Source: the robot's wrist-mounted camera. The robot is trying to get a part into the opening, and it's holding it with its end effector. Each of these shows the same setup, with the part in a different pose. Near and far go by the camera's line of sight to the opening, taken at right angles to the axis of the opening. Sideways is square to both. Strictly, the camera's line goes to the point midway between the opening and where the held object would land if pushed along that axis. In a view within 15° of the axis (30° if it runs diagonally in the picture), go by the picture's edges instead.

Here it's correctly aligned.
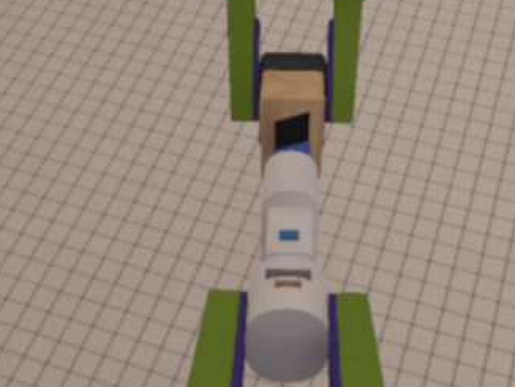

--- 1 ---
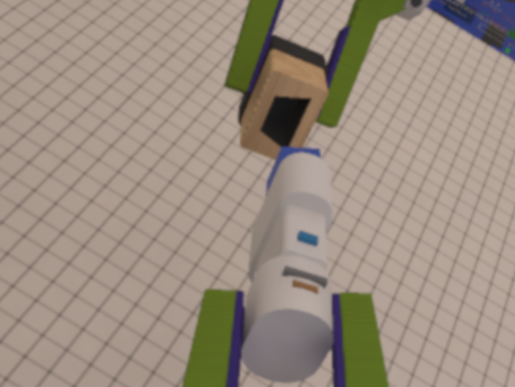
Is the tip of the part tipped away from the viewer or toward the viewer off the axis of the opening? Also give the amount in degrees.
Toward, 4.4°
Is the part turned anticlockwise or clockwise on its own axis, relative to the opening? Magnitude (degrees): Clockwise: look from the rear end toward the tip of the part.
Anticlockwise, 2.4°
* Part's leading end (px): [290, 168]

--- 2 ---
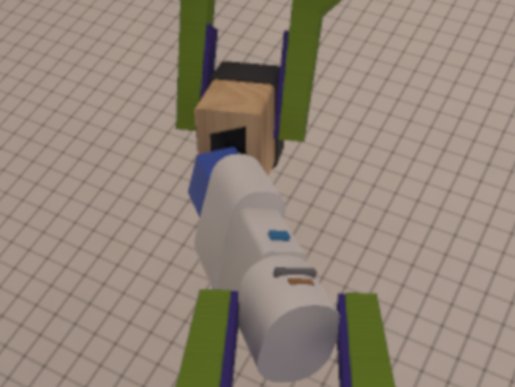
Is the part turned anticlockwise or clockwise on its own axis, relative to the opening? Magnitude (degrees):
Clockwise, 16.0°
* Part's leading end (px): [208, 174]

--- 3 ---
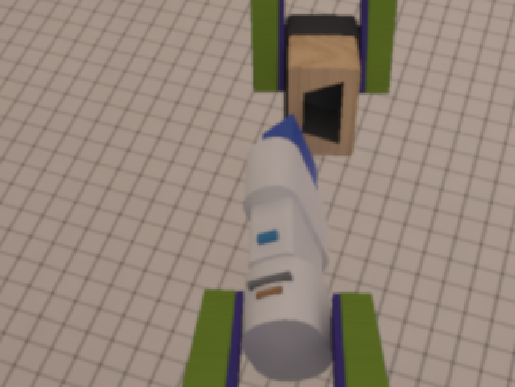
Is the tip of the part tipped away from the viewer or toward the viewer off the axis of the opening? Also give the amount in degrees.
Toward, 5.0°
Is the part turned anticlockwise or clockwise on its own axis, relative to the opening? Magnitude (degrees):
Anticlockwise, 21.6°
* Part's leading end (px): [287, 143]

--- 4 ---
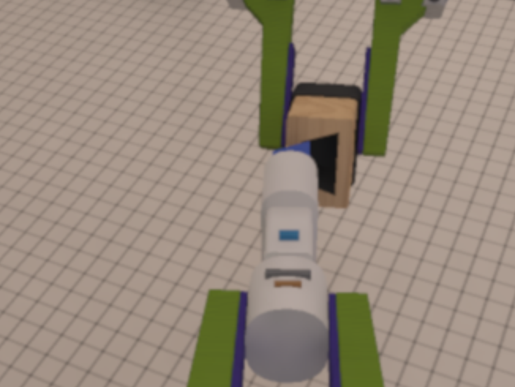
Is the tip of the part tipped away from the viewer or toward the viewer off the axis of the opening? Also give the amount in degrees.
Toward, 8.0°
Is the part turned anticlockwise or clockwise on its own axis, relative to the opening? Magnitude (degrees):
Anticlockwise, 0.5°
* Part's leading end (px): [290, 168]

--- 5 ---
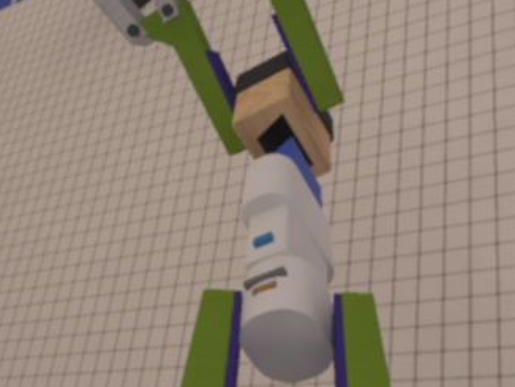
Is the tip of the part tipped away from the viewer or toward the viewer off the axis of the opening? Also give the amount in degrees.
Toward, 0.6°
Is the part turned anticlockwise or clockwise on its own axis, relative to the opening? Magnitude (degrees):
Clockwise, 1.7°
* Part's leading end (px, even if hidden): [290, 168]

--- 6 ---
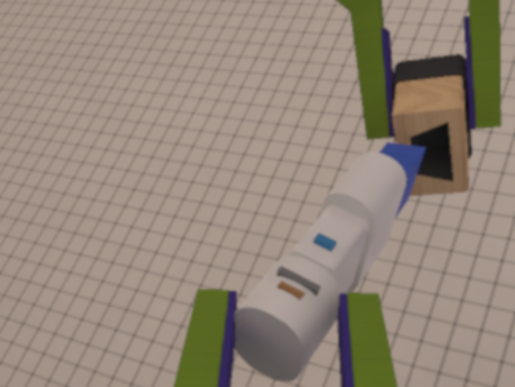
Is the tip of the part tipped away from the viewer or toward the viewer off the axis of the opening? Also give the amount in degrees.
Toward, 3.0°
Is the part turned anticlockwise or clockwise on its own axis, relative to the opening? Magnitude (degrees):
Clockwise, 21.6°
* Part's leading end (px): [400, 165]

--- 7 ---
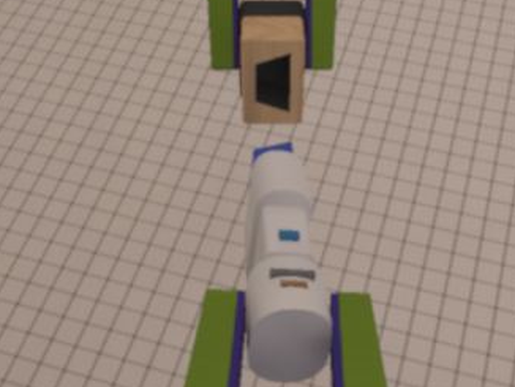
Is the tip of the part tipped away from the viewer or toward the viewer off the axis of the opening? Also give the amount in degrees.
Toward, 0.2°
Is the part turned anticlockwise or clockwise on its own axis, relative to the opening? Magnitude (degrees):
Clockwise, 6.8°
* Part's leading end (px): [269, 167]
